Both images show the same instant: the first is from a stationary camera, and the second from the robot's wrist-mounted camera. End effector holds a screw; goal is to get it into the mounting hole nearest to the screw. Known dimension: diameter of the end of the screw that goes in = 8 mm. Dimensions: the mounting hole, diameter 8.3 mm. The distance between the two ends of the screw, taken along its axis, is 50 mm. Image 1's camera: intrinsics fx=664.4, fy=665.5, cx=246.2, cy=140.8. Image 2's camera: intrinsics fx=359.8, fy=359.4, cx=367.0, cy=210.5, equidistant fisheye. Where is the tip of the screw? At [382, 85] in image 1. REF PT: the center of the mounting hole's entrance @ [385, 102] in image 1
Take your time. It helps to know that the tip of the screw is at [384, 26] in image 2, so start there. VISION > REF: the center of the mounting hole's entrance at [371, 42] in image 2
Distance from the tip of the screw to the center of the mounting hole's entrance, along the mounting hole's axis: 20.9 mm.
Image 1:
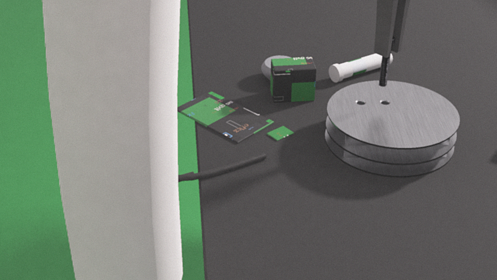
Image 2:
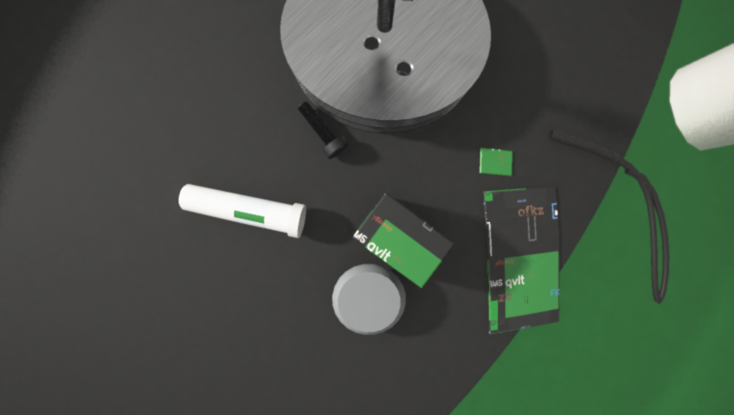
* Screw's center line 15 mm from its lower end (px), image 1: [384, 71]
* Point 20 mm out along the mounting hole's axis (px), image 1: [387, 84]
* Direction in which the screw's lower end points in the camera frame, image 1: [0.00, 0.83, 0.55]
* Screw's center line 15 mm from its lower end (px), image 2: [385, 11]
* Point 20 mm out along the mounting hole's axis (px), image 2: [372, 25]
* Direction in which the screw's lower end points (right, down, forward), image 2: [0.00, 0.00, 1.00]
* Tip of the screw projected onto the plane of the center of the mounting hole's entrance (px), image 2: [382, 44]
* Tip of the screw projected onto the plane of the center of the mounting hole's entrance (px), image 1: [380, 104]
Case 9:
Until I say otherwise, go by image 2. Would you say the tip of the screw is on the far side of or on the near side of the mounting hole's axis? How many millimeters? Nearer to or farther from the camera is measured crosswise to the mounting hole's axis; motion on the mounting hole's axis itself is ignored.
1 mm to the near side
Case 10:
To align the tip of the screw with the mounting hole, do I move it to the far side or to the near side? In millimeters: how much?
1 mm to the far side
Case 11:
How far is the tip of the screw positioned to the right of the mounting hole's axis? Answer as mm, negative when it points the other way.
6
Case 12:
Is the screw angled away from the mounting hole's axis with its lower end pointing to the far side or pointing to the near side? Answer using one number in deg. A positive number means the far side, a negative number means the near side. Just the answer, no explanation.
0.0
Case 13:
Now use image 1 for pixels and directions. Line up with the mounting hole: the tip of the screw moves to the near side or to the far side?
Far side
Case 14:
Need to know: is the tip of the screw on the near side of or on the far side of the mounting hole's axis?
Near side
